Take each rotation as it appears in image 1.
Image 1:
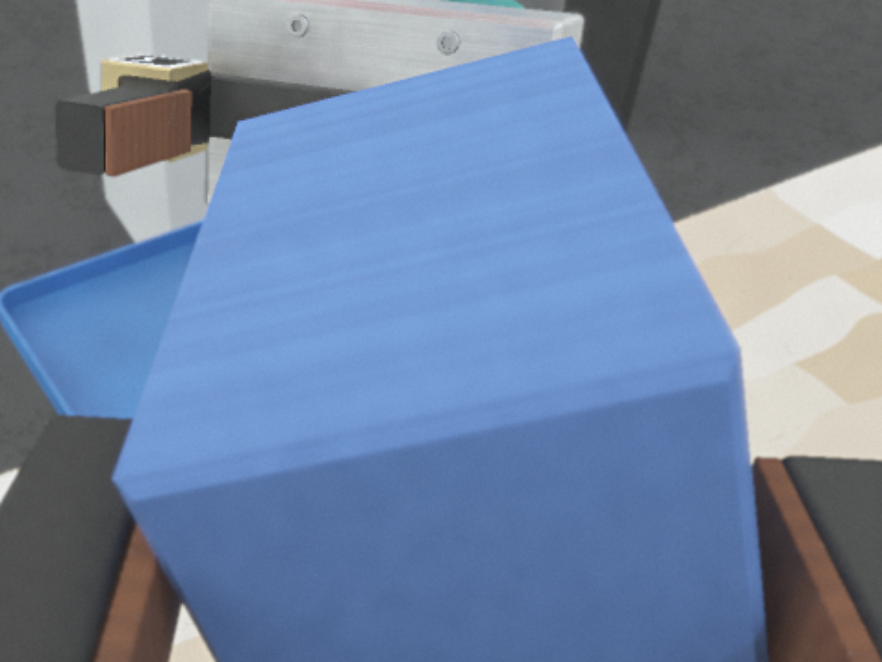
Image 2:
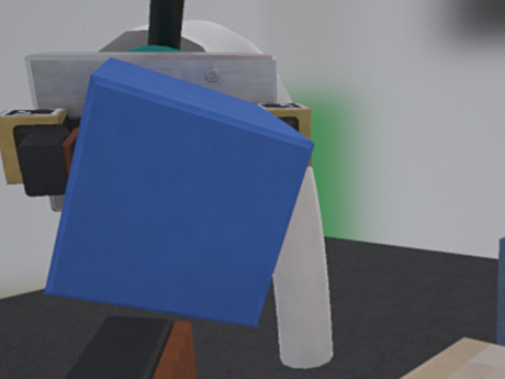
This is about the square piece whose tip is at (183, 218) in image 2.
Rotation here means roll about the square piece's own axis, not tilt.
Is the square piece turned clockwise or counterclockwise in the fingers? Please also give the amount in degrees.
counterclockwise, 19°

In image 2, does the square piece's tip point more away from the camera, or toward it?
toward
